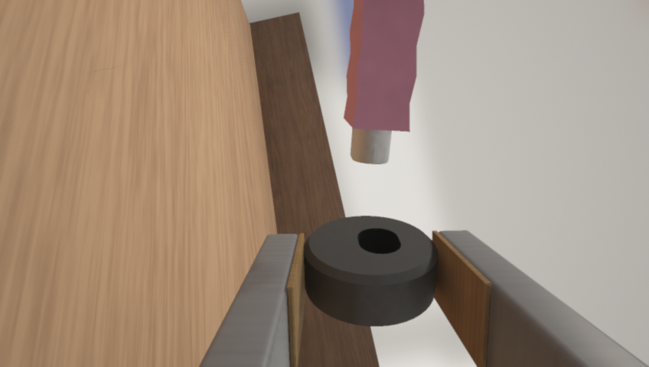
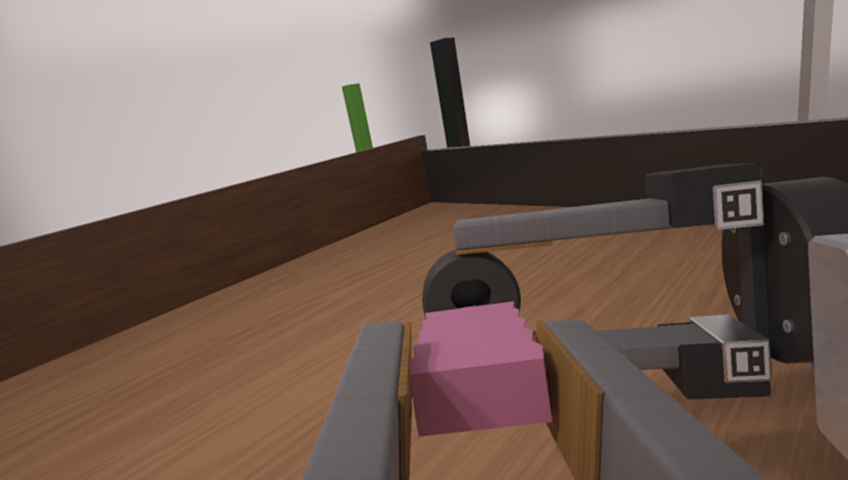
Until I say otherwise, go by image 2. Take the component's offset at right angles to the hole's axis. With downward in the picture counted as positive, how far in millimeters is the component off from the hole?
+4 mm

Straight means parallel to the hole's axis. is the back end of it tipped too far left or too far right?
left

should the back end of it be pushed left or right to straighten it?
right

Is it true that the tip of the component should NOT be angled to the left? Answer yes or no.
no

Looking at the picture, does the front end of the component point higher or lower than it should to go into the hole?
lower

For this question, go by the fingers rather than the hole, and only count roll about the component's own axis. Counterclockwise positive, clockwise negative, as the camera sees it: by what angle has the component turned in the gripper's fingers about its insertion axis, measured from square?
8°

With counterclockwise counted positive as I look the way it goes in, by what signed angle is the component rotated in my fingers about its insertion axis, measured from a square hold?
8°

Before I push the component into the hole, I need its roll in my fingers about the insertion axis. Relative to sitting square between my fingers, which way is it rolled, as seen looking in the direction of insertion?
Counterclockwise

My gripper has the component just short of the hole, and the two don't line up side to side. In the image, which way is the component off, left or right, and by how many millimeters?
Left, 2 mm
